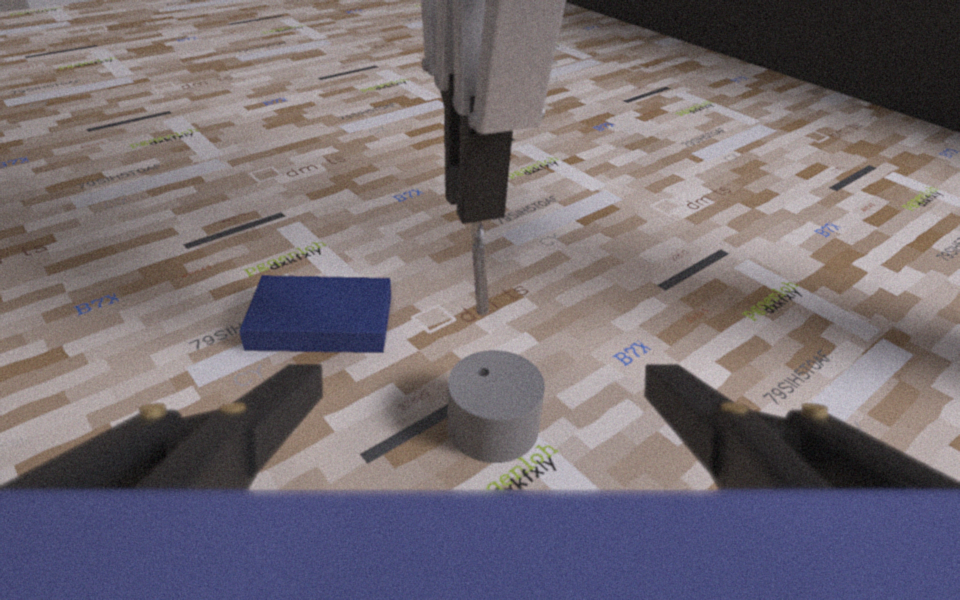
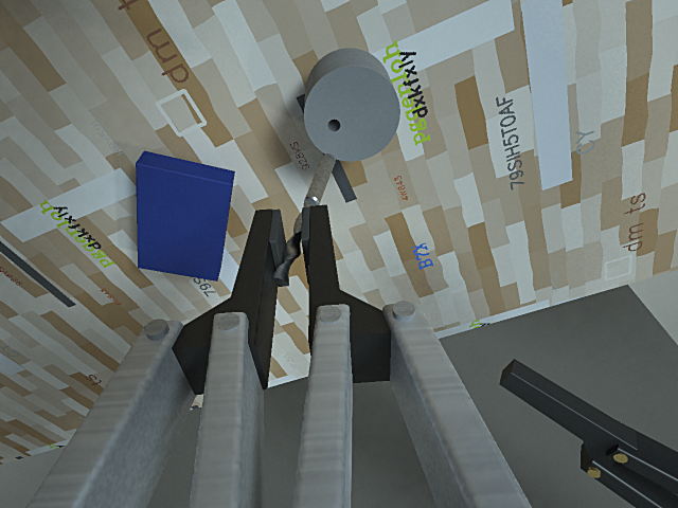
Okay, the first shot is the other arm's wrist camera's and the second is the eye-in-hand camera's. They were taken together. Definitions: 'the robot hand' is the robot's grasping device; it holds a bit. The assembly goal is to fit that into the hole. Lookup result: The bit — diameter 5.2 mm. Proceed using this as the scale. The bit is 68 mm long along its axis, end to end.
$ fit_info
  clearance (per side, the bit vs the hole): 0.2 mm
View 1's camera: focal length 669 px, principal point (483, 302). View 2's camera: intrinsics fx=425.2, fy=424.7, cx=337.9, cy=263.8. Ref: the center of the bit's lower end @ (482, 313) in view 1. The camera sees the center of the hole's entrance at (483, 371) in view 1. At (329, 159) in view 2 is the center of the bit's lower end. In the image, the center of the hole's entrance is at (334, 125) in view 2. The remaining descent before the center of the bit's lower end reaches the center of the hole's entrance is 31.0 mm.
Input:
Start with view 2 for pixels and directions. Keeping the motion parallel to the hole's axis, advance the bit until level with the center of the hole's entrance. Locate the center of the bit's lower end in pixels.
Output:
(327, 126)
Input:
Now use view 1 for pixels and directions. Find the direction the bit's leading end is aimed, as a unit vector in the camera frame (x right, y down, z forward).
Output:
[0.06, 0.89, 0.45]
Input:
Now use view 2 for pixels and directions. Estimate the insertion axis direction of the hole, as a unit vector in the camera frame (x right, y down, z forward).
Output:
[-0.04, -0.65, 0.76]
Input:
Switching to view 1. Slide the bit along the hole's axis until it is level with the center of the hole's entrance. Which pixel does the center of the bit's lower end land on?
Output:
(480, 367)
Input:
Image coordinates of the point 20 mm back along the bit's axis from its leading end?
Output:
(480, 269)
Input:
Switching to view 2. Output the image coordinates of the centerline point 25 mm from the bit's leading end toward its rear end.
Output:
(314, 194)
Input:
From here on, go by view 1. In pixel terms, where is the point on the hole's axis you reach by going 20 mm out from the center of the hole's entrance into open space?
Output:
(485, 337)
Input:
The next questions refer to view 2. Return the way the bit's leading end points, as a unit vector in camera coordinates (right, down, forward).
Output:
[0.18, -0.66, 0.73]
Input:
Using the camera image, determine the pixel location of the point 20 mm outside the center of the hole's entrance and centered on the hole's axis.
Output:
(335, 145)
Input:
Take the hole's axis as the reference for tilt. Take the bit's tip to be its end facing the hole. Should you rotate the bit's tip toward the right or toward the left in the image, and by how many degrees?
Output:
Toward the left, 13°
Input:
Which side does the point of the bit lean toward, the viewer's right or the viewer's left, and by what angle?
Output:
The viewer's right, 13°
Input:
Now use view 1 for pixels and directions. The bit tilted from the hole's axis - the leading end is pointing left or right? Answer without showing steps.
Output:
right
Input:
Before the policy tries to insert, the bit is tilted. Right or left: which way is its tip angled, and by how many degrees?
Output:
Right, 6 degrees
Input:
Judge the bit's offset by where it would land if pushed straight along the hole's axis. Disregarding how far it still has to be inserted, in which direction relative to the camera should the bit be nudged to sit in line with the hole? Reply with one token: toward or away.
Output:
toward
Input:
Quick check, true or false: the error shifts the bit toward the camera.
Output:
False
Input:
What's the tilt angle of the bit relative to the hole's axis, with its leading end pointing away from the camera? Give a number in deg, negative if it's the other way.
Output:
-11
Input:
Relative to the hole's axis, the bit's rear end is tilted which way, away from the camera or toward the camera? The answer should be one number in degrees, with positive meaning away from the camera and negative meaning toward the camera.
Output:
+11
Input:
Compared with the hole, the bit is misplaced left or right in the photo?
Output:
Left
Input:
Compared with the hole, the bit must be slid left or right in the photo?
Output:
Right
